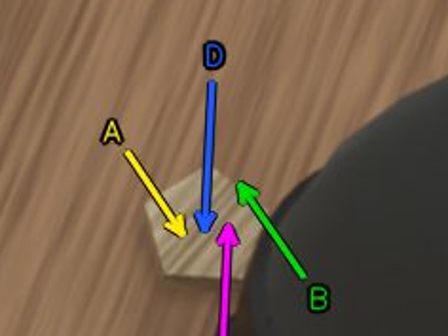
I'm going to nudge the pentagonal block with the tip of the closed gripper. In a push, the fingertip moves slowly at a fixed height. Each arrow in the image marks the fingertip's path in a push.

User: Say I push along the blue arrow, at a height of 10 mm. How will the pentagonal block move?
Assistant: It slides along with almost no turn.
